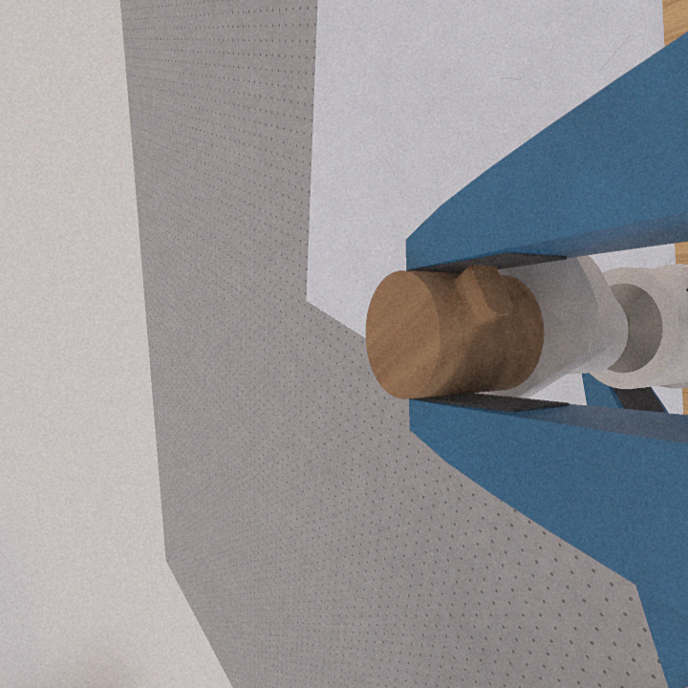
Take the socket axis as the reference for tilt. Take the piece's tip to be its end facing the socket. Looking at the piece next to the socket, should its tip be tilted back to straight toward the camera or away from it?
Its tip should be tilted back toward the camera.
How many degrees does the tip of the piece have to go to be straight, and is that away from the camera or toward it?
2°, toward the camera
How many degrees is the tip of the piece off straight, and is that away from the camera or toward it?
2°, away from the camera
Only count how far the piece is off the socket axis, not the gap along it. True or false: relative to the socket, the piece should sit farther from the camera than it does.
False
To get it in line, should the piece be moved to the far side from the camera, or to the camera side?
To the camera side, 3 mm.
